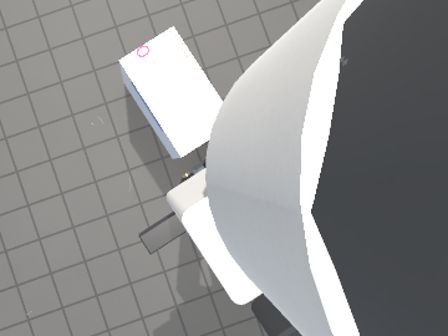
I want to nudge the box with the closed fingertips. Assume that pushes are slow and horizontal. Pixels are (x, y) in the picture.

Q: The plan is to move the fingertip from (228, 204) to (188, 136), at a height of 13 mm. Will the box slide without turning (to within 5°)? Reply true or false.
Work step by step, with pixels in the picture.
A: In the picture, it goes mostly up.
The center of mass is at (173, 100). Projected to the push's height, it's at (171, 104).
The push's line passes through the center of mass.
Pushing up, through the center of mass, slides it with almost no turn.
Answer: true
